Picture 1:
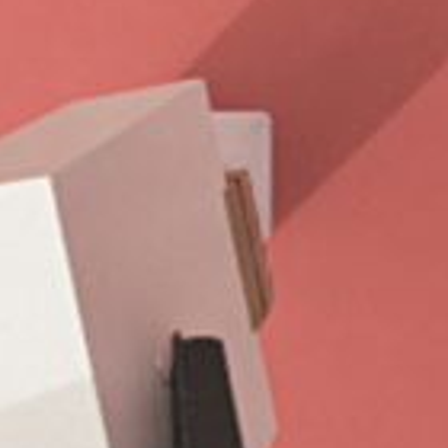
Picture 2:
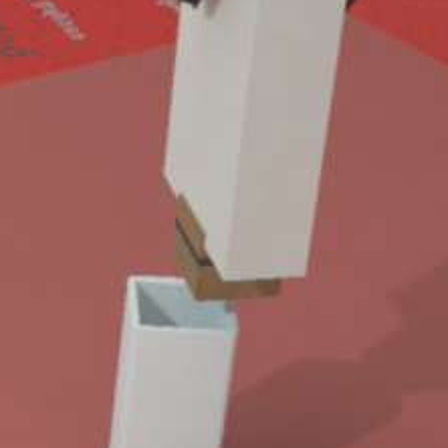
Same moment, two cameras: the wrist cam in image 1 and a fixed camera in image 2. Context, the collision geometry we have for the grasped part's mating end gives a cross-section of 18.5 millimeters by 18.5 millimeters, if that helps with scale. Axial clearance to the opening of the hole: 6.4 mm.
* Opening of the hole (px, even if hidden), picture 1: (143, 241)
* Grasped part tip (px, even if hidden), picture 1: (195, 244)
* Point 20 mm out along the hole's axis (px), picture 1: (111, 274)
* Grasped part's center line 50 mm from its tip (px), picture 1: (107, 346)
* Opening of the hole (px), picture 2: (181, 304)
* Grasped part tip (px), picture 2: (224, 278)
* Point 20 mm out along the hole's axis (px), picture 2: (192, 224)
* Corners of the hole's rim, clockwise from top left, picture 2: (136, 280), (222, 284), (229, 329), (140, 324)
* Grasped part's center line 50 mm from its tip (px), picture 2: (250, 68)
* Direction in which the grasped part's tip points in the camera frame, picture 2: [0.03, 0.84, 0.54]
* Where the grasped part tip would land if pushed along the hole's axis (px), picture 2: (221, 303)
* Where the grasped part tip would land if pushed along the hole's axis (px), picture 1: (203, 234)
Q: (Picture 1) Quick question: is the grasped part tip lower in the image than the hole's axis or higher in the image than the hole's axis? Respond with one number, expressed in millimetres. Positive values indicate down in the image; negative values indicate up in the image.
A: -1
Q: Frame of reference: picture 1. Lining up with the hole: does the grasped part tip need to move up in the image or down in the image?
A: Down
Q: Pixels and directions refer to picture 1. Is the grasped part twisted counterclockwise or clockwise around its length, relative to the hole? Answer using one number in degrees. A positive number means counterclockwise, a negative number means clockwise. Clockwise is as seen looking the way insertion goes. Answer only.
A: +12
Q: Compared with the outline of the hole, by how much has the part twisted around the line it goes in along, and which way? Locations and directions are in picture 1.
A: Anticlockwise, 12°.
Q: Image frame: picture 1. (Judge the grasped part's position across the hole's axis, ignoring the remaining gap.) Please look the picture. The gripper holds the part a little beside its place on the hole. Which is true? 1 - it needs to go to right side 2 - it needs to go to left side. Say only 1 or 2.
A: 2
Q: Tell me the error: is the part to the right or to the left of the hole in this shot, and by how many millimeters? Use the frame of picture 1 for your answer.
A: To the right, 8 millimeters
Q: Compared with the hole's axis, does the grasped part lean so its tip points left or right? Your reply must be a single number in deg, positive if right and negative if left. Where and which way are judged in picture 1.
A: +1
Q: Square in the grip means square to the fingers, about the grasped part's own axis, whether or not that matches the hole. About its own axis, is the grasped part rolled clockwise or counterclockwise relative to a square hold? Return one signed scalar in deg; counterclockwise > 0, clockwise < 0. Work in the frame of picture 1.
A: +12
